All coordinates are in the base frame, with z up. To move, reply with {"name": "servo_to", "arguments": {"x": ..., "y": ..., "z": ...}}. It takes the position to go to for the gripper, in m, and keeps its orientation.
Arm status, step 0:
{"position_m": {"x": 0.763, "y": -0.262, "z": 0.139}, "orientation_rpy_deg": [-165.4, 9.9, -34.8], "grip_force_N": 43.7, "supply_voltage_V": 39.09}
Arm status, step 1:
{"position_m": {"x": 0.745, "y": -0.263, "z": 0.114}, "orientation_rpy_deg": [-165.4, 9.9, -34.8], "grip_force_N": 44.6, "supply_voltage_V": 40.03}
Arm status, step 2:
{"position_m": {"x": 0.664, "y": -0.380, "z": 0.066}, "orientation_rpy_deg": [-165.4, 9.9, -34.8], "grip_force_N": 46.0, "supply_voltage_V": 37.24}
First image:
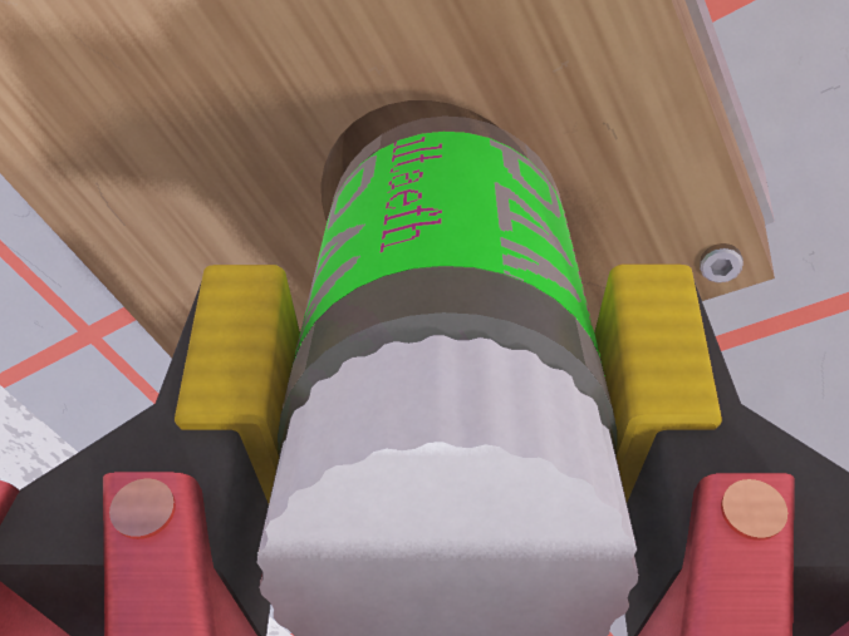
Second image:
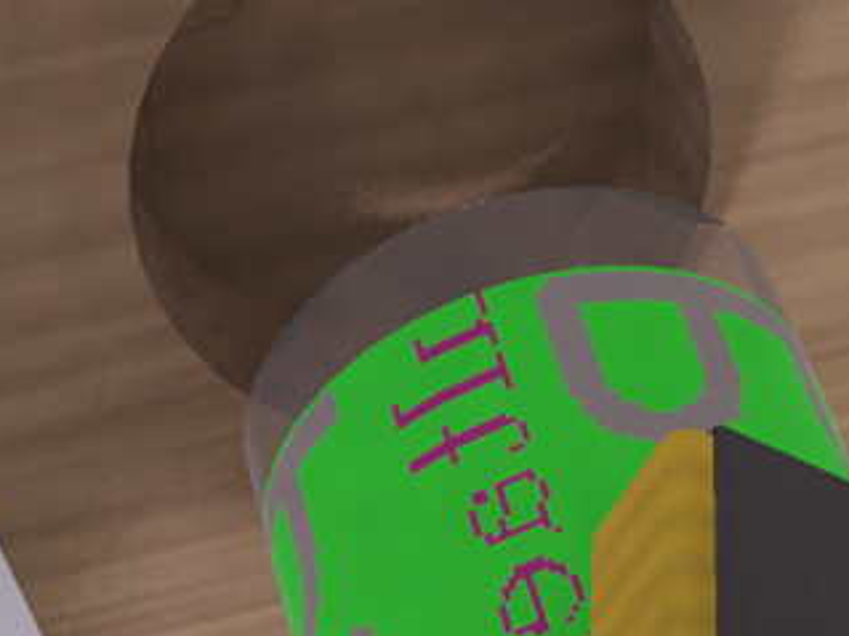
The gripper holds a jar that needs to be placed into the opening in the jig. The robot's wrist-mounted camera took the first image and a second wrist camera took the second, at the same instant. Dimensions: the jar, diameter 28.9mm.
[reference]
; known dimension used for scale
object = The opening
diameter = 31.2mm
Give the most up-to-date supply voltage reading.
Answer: 37.24 V
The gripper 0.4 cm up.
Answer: {"name": "servo_to", "arguments": {"x": 0.664, "y": -0.380, "z": 0.070}}
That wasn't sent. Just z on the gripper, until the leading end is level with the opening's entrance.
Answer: {"name": "servo_to", "arguments": {"x": 0.664, "y": -0.380, "z": 0.057}}
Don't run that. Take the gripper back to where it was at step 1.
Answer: {"name": "servo_to", "arguments": {"x": 0.745, "y": -0.263, "z": 0.114}}
